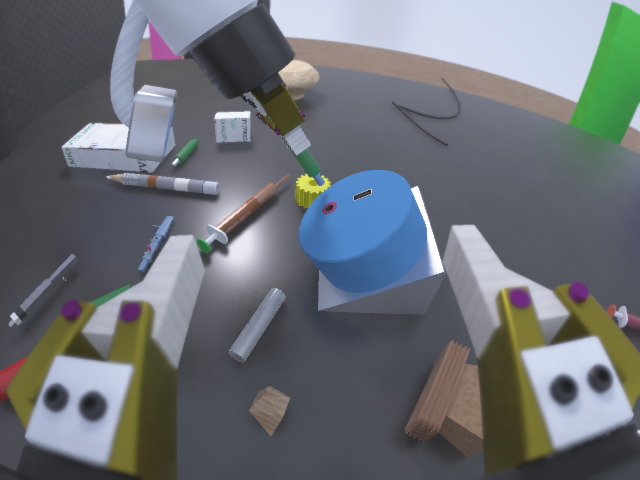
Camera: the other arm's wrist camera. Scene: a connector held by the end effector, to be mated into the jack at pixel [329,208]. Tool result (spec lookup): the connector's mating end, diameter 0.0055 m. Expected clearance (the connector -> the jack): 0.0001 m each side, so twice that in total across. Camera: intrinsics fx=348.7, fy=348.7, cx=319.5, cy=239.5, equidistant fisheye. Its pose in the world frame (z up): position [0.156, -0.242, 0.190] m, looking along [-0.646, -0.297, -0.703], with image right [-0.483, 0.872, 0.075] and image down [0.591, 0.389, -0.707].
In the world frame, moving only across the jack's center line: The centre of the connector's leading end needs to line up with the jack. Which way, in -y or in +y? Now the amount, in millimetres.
12.0 mm +y
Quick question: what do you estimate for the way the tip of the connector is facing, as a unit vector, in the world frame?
[-0.26, 0.48, -0.84]
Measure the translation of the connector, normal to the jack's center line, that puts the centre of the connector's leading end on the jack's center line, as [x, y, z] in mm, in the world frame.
[17.8, 12.0, 1.4]
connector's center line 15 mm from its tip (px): (311, 168)
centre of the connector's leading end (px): (322, 184)
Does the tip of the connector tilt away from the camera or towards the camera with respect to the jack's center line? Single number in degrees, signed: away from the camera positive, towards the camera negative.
0
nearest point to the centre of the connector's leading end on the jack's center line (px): (325, 201)
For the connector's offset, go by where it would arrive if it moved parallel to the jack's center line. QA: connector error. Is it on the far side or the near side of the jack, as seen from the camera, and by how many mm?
Far side, 20.9 mm
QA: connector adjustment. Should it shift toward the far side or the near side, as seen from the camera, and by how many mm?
Near side, 20.9 mm
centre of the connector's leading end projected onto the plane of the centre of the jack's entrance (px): (326, 190)
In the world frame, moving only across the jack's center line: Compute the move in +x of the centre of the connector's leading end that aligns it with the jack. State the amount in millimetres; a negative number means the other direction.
17.8
